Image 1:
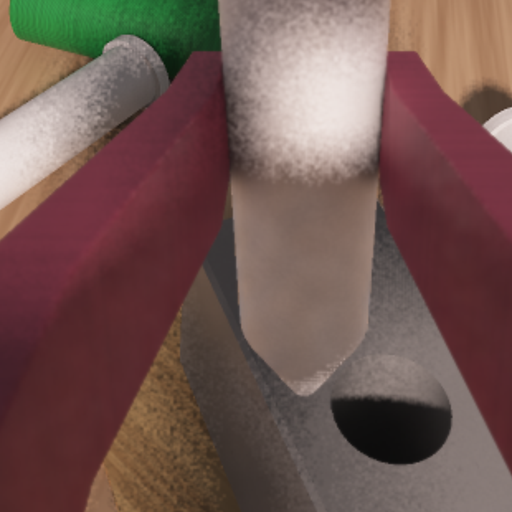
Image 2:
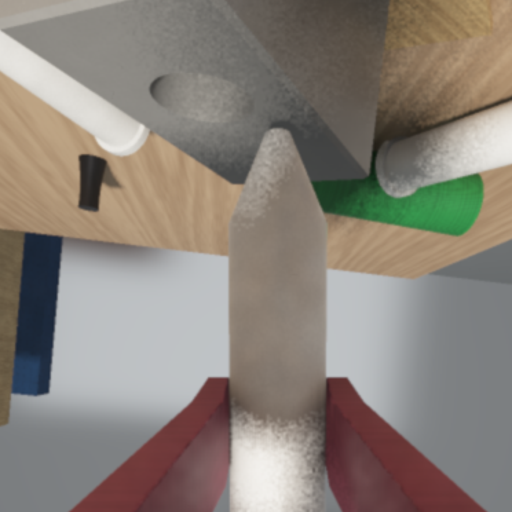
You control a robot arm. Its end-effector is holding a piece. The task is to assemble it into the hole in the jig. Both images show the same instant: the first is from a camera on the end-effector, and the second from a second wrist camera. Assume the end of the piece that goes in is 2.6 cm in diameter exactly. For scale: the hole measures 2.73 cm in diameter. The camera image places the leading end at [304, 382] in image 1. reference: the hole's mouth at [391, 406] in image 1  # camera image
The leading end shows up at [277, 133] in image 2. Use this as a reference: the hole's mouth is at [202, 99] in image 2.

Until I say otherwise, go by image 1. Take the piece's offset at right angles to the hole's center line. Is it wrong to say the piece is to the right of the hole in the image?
Yes
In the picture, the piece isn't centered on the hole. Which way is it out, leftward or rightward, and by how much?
Leftward, 20 mm
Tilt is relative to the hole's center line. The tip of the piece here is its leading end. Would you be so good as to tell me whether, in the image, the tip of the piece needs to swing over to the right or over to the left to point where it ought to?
It needs to swing 6.3° over to the left.
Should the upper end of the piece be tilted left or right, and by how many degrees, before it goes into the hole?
Right, 6.3 degrees
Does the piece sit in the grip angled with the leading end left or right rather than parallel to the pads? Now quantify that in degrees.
0.0°
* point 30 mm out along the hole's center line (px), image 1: [416, 324]
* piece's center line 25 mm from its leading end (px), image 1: [304, 309]
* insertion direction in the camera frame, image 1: [-0.09, 0.78, 0.62]
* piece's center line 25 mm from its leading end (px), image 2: [277, 231]
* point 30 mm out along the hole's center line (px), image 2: [190, 216]
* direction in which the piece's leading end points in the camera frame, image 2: [0.00, -1.00, -0.07]
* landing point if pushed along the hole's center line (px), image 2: [280, 108]
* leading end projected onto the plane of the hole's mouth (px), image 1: [300, 399]
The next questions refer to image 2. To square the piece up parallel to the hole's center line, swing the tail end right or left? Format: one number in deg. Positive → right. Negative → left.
-6.4
